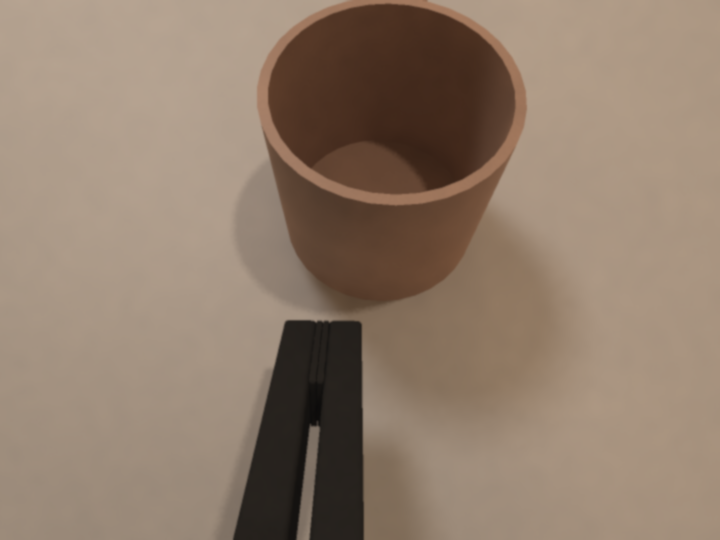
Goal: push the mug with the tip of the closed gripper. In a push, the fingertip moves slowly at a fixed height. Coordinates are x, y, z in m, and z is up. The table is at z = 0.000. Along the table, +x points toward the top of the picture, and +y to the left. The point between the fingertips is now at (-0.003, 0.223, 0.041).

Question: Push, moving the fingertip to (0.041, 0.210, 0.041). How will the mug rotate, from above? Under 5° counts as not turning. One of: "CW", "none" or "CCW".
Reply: none
